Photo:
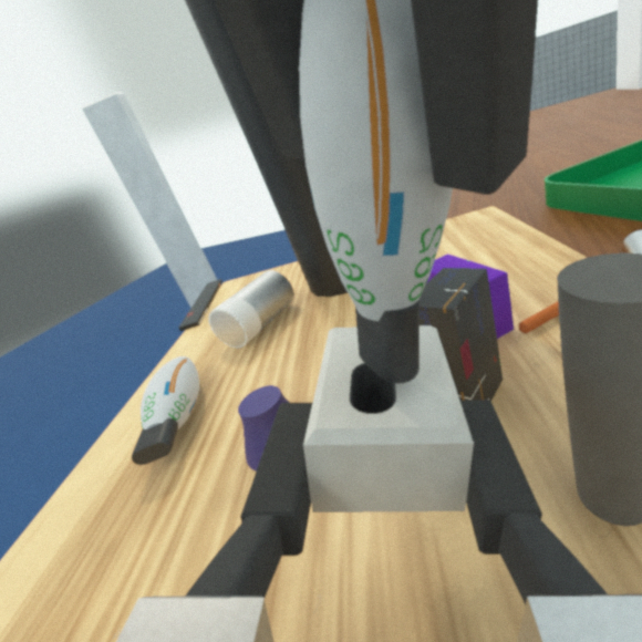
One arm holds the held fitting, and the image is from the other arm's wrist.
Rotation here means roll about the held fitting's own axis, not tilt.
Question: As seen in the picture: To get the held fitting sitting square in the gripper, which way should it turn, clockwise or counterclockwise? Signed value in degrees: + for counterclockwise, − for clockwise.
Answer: 17
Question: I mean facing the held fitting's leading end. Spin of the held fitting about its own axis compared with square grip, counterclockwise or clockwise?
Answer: Counterclockwise
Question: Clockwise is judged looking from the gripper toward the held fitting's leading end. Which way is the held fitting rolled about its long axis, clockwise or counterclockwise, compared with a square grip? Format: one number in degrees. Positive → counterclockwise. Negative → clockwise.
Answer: -17
